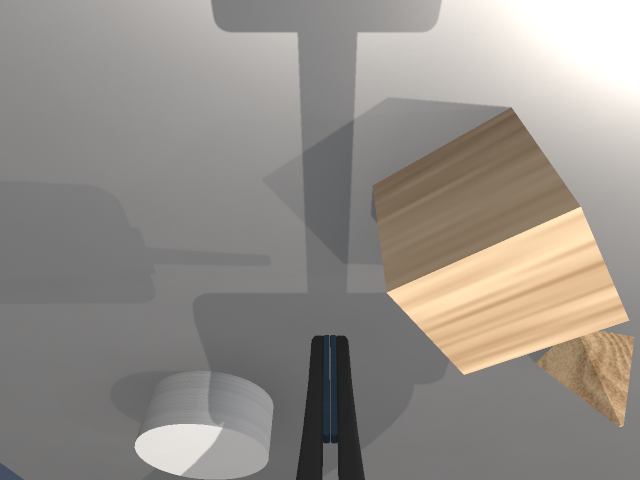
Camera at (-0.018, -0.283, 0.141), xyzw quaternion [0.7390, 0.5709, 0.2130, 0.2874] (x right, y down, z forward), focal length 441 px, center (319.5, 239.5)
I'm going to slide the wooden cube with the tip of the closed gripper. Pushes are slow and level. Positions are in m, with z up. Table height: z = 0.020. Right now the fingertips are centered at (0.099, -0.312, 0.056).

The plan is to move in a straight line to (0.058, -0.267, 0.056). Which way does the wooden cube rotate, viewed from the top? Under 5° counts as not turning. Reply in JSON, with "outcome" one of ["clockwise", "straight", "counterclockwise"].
{"outcome": "clockwise"}
